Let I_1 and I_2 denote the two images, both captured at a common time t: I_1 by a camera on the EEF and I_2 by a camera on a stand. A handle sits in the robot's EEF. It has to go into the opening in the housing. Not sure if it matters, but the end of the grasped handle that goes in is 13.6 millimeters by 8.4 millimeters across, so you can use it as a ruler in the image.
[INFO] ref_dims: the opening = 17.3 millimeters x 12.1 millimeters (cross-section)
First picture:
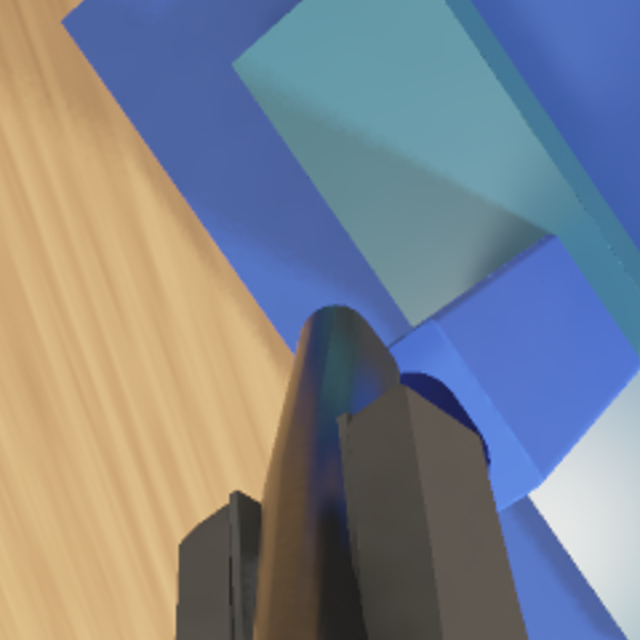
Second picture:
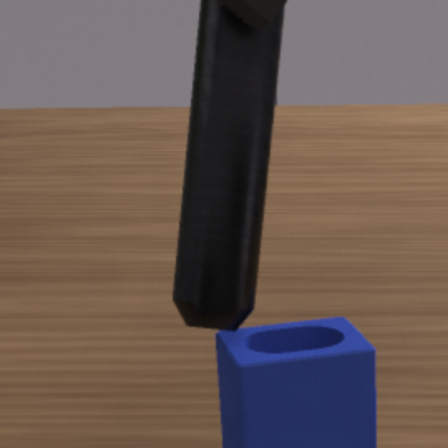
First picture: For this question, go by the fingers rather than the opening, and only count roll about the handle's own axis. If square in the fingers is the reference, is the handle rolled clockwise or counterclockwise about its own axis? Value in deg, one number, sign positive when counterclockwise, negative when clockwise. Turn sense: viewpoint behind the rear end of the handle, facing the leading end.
-4
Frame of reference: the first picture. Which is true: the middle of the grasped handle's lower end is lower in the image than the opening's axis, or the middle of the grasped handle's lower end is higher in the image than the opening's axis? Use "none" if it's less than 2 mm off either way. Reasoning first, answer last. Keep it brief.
Leading end at [351, 349], opening at [429, 438]
Gap along the axis ≈ 3.5 mm
Pushed straight in, it lands at [362, 341]
Its miss has a component of 88.9 px toward the top of the picture
Scale that way ≈ 8.08 px/mm
Offset = 88.9 / 8.08 = 11.0 mm
Final answer: higher
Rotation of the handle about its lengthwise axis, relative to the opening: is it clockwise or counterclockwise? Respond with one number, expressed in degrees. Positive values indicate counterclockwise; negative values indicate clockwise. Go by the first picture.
-2
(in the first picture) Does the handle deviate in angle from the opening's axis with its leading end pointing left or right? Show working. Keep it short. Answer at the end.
Leading end at [351, 349]
50 mm back along its center line: [331, 508]
If it were straight, that would be at [138, 491]
The difference has a component of 179.4 px right
At about 10.23 px/mm, that's 179.4 / 10.23 = 17.5 mm
Its rear end leans asin(17.5 / 50) = 20° that way, so its leading end points left
Final answer: left
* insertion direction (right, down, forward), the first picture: [0.38, -0.36, 0.85]
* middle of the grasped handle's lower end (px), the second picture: [211, 328]
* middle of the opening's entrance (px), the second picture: [293, 339]
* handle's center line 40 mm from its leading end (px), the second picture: [235, 80]
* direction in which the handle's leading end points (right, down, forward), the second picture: [-0.11, 0.99, 0.12]
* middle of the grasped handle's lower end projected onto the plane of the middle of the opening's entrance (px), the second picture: [212, 348]
